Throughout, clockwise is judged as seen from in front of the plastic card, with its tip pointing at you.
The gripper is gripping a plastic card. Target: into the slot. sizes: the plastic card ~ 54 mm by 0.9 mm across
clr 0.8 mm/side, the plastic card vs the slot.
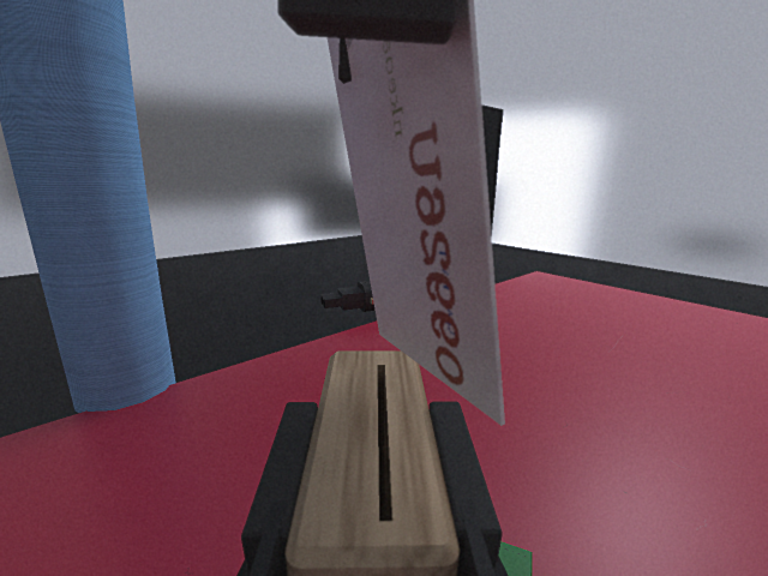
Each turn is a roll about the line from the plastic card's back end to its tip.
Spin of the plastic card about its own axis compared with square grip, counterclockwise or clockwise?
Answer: Clockwise
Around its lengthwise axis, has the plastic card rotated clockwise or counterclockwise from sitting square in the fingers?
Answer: Clockwise
